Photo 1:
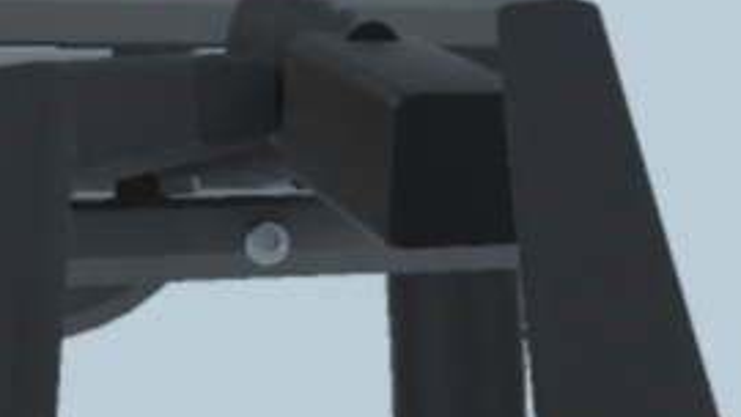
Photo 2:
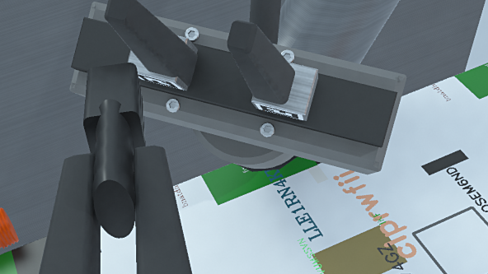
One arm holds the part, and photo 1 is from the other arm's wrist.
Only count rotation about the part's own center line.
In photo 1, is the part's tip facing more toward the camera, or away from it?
Toward

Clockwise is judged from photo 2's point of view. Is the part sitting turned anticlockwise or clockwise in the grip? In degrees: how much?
0 degrees
